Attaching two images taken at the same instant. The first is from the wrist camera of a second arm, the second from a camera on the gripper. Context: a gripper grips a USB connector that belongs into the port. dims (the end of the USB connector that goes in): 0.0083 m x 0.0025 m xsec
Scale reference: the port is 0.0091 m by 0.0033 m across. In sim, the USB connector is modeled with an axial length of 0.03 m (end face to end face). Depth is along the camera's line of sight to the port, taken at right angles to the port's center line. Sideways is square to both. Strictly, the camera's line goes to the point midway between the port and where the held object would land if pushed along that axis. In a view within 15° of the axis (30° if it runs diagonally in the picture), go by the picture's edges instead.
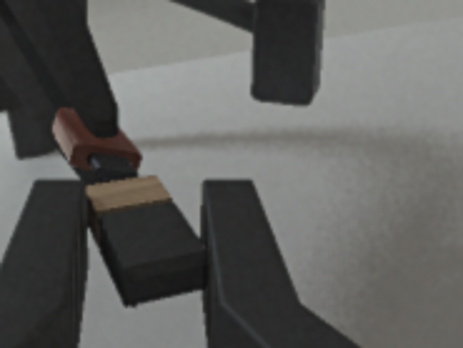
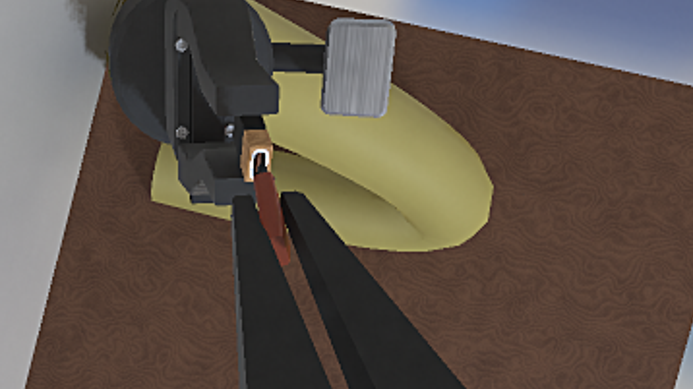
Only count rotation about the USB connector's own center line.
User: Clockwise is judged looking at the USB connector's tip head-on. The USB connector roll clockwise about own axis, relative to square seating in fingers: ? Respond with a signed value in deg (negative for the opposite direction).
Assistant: 19
